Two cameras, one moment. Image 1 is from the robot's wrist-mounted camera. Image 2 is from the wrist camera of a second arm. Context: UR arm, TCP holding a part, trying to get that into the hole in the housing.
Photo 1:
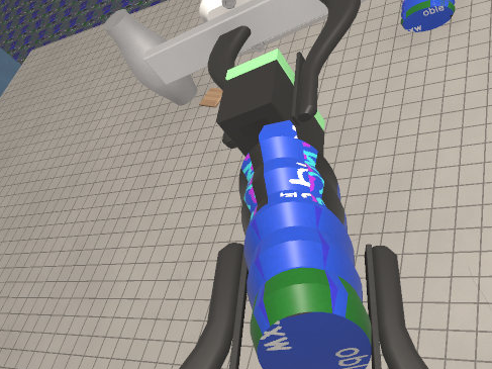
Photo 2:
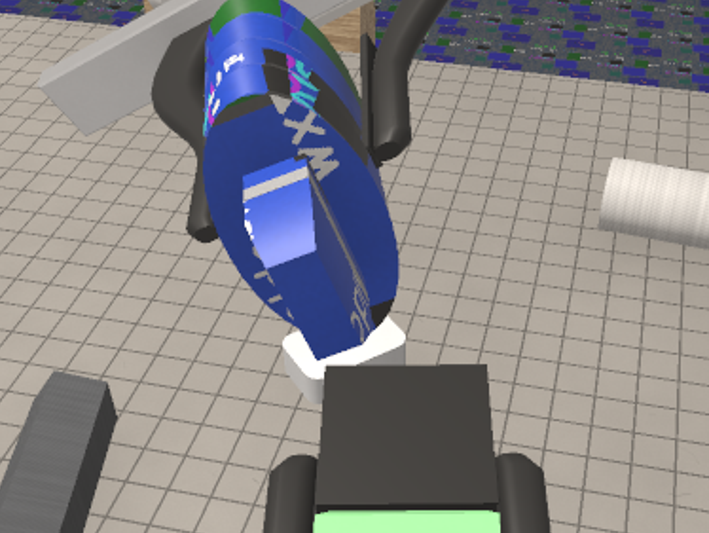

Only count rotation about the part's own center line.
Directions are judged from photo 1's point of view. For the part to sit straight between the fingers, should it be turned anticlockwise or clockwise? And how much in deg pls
Clockwise, 9.9 deg
